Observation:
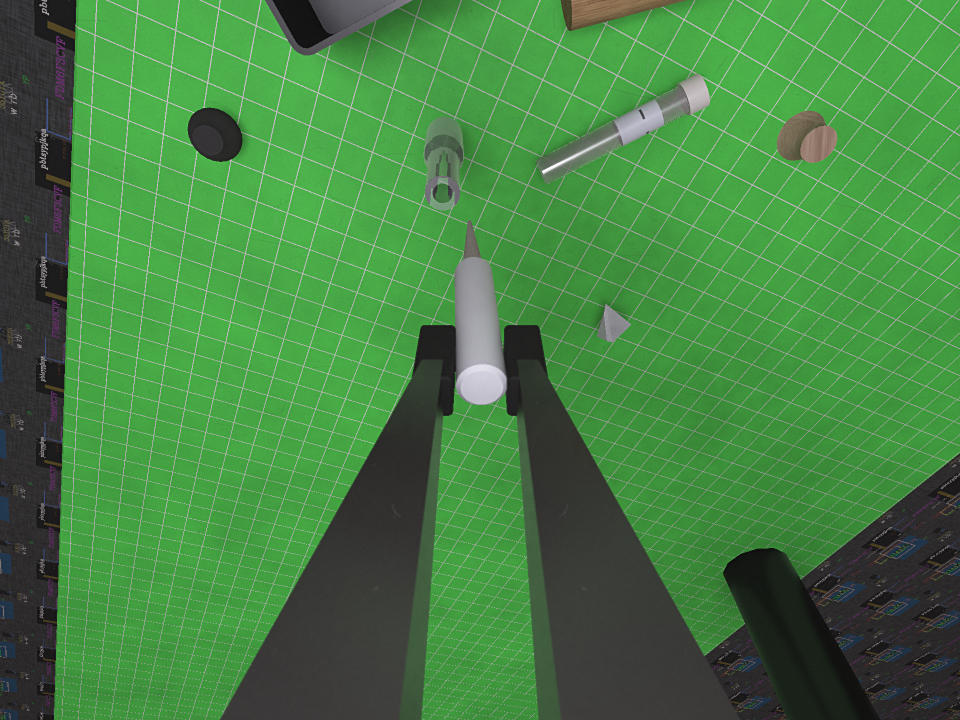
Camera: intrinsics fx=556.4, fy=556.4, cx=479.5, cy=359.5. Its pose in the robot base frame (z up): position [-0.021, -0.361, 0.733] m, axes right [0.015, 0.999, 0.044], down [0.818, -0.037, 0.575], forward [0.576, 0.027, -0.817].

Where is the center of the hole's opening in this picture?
[442, 193]

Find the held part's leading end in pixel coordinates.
[469, 221]

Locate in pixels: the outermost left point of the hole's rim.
[432, 193]

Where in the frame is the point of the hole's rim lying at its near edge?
[442, 183]

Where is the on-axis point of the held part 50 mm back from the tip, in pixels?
[474, 286]

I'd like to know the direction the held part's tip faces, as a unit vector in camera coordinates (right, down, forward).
[-0.04, -0.57, 0.82]

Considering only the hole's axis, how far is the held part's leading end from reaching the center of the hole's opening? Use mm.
24.5 mm

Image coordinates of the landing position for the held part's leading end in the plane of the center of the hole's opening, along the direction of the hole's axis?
[467, 198]

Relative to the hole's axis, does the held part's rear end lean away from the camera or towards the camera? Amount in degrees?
0°

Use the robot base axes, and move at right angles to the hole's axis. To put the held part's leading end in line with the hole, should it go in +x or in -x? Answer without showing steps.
-x

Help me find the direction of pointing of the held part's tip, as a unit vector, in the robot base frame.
[0.00, 0.00, -1.00]

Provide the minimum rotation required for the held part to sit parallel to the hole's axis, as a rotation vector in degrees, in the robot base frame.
[0, 0, 0]

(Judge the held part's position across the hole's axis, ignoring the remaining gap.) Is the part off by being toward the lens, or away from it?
Away from the lens, 2.3 mm.

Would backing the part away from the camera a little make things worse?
Yes

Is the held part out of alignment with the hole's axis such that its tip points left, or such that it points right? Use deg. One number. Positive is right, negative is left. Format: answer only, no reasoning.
0

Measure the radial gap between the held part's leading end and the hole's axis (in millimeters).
10.2 mm

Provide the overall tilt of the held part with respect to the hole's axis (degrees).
0°
